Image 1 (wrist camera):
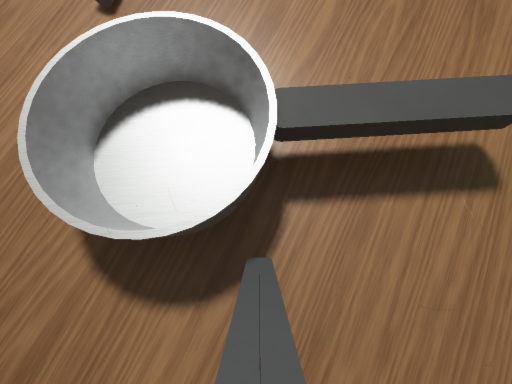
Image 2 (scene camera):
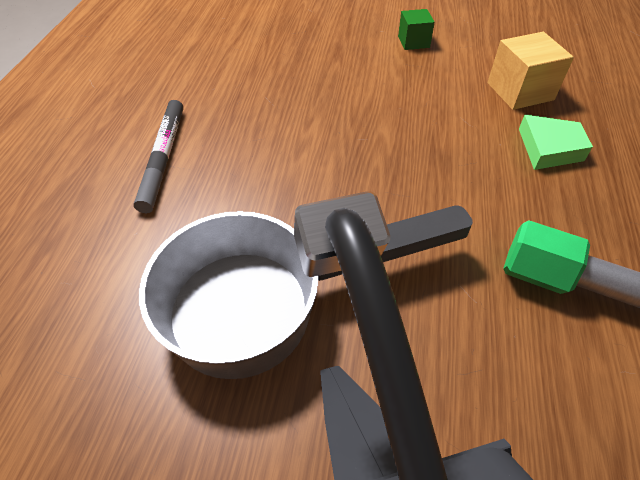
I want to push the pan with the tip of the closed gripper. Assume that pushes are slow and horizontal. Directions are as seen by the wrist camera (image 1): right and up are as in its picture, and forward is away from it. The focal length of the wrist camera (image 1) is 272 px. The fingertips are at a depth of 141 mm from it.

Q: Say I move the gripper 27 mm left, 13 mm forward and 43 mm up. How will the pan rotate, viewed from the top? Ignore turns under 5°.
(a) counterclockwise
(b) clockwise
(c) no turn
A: c
